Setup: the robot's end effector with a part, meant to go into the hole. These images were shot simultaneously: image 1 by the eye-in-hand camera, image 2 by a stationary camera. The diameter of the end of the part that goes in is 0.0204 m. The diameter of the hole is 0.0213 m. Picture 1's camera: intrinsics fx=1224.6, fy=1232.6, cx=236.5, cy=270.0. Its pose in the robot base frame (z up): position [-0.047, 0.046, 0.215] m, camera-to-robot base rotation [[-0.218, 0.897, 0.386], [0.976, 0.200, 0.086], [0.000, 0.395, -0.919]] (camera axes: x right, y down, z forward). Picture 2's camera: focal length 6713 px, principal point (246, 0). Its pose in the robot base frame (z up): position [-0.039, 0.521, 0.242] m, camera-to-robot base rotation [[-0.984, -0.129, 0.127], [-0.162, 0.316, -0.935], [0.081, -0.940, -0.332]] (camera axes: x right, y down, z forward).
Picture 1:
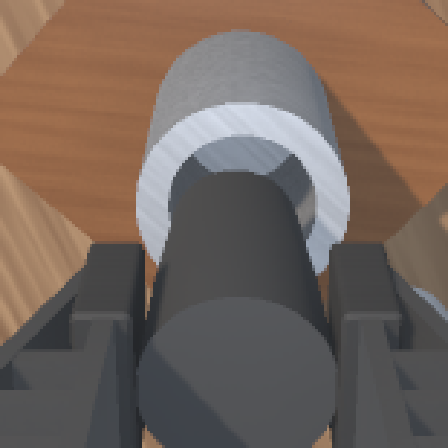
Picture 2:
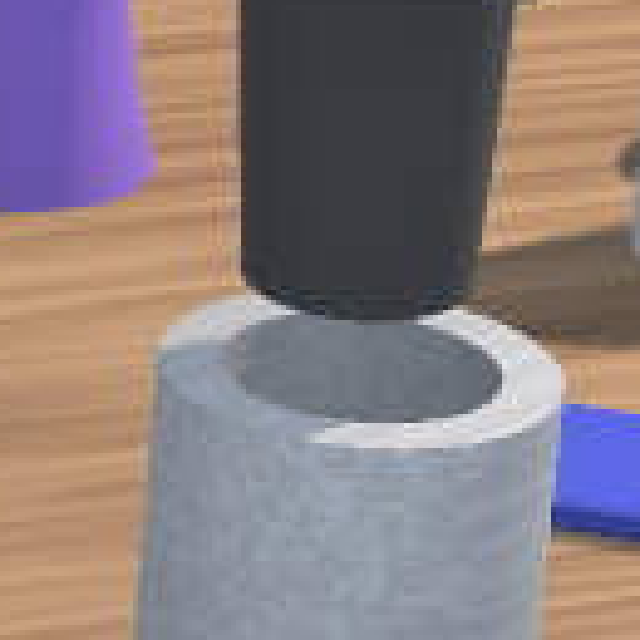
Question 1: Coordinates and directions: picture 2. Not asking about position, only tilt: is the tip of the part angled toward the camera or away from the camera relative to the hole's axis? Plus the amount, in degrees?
away, 1°

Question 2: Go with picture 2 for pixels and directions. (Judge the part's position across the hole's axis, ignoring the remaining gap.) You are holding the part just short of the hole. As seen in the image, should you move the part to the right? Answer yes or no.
Yes
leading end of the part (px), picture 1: (234, 229)
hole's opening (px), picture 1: (242, 207)
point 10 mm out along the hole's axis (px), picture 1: (242, 233)
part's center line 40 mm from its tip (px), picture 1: (237, 373)
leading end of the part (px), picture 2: (358, 276)
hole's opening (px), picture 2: (361, 366)
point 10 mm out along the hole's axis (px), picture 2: (373, 242)
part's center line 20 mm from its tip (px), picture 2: (375, 24)
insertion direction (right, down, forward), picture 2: [-0.08, 0.94, 0.33]
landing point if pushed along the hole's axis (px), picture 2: (350, 360)
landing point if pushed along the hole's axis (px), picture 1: (234, 212)
